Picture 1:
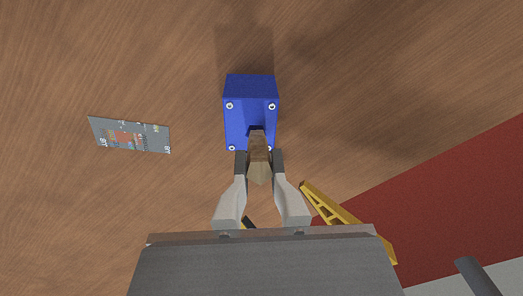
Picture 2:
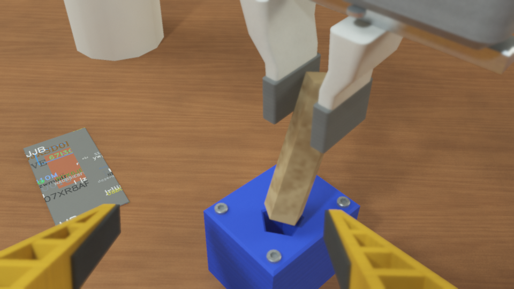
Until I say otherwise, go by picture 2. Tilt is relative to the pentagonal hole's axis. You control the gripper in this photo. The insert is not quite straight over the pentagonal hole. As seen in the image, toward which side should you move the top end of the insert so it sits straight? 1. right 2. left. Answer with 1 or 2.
2

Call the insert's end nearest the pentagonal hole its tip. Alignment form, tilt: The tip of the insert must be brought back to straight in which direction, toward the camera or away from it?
The tip must be brought back 14.4° away from the camera.

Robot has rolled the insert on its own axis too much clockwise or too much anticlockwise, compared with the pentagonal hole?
anticlockwise

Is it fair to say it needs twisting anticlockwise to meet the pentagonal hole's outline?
No

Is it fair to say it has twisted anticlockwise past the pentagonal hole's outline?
Yes

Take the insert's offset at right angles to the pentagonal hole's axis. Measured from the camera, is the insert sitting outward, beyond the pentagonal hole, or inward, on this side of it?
Inward

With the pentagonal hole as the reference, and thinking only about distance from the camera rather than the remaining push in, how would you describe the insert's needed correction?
Further from the camera
